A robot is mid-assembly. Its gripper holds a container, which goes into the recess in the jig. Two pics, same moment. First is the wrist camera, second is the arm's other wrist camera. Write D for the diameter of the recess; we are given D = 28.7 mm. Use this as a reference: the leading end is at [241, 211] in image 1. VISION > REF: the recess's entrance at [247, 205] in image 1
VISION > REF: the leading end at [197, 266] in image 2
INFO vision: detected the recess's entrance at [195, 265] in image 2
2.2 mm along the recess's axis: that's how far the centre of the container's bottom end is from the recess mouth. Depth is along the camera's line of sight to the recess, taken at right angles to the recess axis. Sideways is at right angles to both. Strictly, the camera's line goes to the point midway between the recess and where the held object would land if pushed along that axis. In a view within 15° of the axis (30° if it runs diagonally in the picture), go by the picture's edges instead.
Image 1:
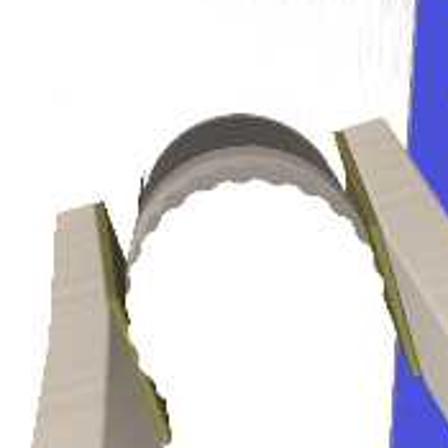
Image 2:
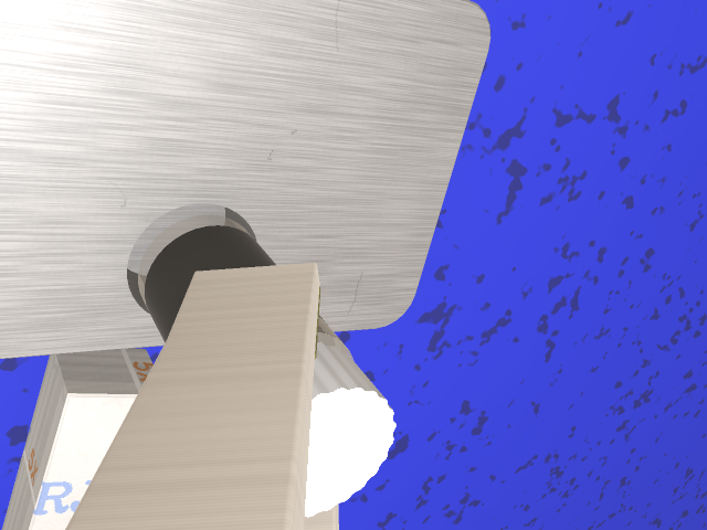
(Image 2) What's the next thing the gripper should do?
It's lined up and straight, so push it straight in.
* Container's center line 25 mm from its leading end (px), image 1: [245, 244]
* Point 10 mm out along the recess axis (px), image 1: [249, 217]
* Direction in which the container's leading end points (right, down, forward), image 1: [0.13, 0.01, 0.99]
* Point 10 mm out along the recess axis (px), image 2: [210, 288]
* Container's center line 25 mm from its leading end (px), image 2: [239, 329]
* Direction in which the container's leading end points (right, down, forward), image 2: [-0.48, -0.46, 0.75]
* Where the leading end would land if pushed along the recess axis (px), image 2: [193, 261]
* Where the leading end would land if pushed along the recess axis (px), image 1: [241, 208]
